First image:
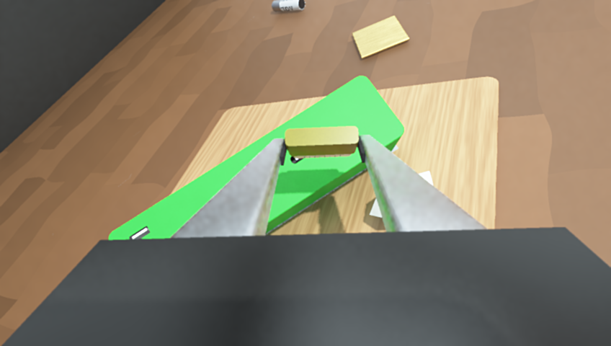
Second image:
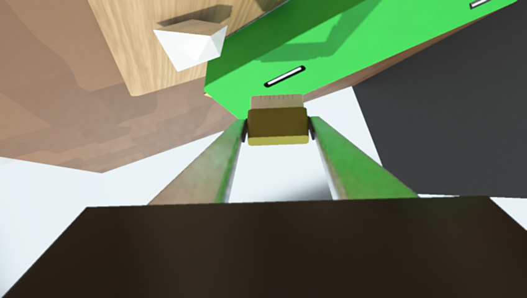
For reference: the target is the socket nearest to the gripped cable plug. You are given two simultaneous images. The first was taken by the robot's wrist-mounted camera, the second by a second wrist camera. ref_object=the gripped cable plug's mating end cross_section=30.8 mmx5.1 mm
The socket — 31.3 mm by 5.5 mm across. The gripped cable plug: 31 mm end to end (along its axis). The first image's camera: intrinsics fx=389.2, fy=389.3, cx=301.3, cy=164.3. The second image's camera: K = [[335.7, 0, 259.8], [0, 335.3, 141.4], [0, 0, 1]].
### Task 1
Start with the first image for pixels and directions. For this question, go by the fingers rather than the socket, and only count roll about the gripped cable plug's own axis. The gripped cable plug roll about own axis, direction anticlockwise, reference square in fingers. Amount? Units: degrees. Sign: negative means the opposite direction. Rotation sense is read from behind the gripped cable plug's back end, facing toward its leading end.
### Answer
0
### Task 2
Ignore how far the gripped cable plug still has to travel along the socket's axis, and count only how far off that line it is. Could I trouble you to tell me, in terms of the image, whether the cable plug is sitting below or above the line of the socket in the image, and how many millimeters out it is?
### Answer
Below, 10.1 mm
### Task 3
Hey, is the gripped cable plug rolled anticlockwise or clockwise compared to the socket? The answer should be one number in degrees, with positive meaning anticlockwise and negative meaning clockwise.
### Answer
-31
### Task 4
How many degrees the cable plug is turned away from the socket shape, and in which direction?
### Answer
31° clockwise
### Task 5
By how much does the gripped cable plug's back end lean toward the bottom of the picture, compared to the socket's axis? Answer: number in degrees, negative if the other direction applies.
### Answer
0
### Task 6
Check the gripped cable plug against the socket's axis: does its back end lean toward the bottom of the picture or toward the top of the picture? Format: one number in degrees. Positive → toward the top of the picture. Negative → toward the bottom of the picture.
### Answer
0
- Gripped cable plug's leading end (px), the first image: (322, 153)
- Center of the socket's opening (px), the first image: (312, 147)
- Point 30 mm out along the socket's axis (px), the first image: (311, 132)
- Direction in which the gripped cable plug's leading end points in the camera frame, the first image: [0.06, 0.22, 0.97]
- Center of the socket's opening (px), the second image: (284, 76)
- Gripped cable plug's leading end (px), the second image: (276, 97)
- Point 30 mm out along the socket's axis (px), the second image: (286, 112)
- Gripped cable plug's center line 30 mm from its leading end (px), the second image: (278, 139)
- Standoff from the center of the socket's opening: 0.0261 m
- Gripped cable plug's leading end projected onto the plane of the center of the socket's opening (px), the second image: (275, 65)
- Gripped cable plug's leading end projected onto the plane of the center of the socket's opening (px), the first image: (322, 163)
